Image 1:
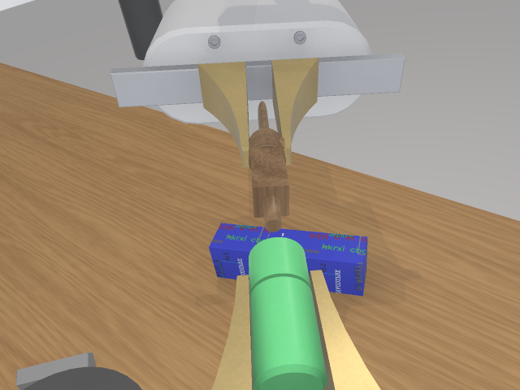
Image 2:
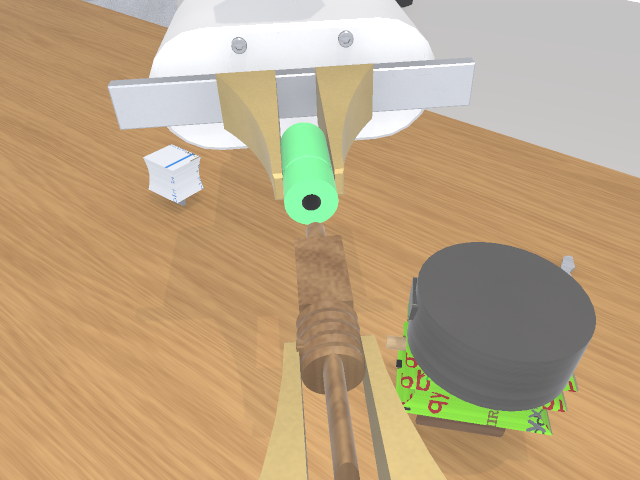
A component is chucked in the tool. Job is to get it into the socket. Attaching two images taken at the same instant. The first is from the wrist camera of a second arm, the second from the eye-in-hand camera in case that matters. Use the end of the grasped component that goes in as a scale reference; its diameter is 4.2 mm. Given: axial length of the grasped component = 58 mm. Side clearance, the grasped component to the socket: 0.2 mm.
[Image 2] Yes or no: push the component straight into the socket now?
Yes. It's lined up and straight, so guide it straight in.
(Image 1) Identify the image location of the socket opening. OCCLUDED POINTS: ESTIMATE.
(276, 257)
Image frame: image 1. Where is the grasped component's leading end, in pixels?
(273, 226)
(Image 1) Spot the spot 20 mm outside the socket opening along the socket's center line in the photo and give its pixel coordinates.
(271, 202)
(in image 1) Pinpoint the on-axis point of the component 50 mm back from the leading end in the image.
(263, 127)
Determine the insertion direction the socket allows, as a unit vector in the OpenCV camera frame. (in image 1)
[0.06, 0.62, -0.78]
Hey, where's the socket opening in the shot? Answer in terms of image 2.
(311, 202)
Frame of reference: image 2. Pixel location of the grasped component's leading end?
(315, 229)
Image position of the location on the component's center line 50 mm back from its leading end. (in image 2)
(340, 429)
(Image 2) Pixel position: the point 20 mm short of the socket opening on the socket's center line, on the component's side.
(318, 255)
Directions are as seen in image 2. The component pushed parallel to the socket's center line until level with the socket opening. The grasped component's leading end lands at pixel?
(311, 202)
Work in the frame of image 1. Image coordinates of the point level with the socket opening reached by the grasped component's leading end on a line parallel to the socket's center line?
(276, 257)
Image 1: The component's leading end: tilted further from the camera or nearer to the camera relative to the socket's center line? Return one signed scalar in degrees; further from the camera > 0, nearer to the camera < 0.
0
